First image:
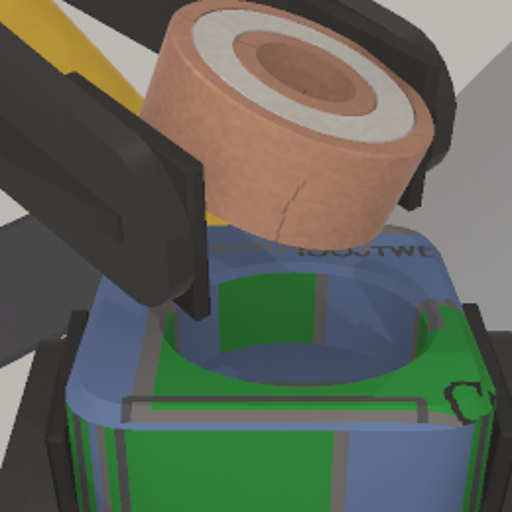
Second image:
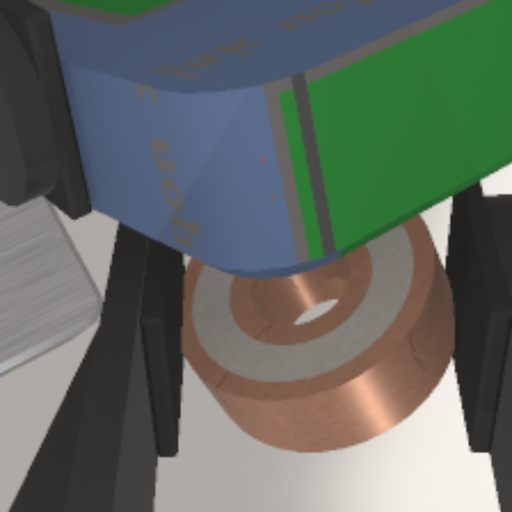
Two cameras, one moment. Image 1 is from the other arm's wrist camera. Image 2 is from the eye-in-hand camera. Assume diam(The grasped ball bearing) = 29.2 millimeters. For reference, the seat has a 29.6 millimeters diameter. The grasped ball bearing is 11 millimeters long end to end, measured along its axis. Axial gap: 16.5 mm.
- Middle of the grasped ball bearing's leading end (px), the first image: [265, 164]
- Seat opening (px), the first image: [297, 316]
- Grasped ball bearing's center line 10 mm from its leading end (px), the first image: [301, 82]
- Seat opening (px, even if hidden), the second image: [277, 117]
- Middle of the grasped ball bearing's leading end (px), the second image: [299, 281]
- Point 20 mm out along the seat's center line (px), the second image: [309, 284]
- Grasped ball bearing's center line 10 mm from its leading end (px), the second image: [328, 333]
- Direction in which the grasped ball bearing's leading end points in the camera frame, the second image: [-0.37, -0.57, -0.74]
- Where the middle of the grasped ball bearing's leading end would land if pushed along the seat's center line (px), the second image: [270, 138]
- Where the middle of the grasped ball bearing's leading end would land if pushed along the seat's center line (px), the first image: [264, 302]
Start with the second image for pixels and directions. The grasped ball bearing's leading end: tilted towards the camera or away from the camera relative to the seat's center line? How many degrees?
21 degrees towards
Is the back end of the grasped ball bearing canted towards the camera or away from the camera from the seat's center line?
Away
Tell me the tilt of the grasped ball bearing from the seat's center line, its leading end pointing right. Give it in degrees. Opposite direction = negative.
-12
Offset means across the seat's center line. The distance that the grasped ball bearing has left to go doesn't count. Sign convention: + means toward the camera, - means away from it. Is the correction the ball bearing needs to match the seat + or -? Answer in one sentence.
The correction is -.
